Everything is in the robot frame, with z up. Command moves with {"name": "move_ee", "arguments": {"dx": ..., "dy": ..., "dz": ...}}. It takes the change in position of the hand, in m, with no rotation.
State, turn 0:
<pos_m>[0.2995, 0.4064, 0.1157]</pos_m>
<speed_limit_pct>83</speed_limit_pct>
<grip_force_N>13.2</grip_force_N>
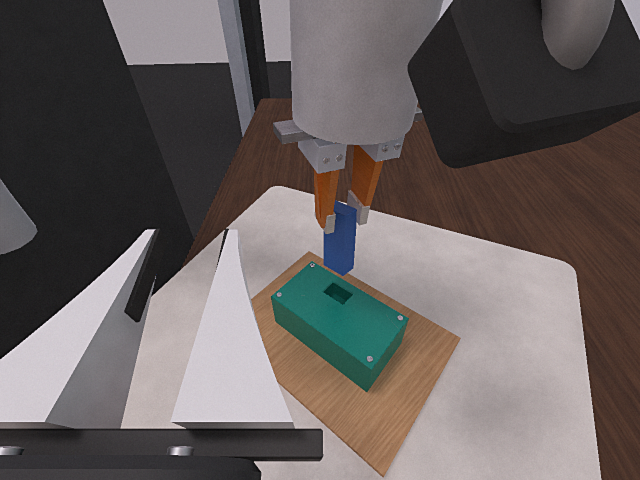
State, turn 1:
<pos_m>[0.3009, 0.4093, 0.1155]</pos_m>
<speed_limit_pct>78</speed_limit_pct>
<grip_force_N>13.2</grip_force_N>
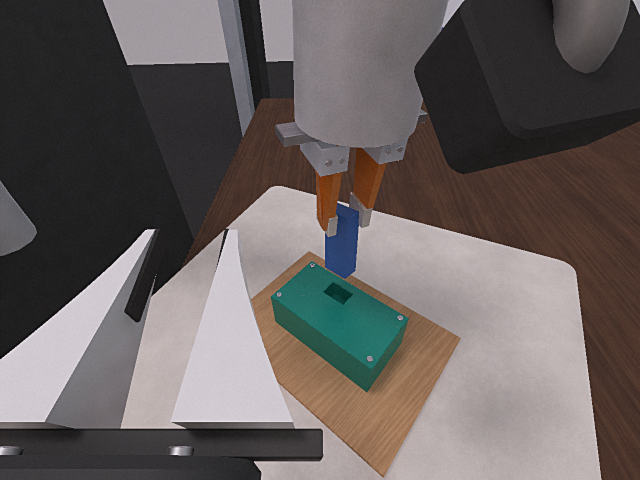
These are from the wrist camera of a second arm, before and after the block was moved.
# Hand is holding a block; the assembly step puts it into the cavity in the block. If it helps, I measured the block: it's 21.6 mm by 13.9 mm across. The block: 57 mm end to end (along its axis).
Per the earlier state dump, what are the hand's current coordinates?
[0.3009, 0.4093, 0.1155]

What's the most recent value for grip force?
13.2 N

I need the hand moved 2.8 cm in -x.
{"name": "move_ee", "arguments": {"dx": -0.0280, "dy": 0.0000, "dz": 0.0000}}

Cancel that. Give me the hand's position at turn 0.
[0.2995, 0.4064, 0.1157]
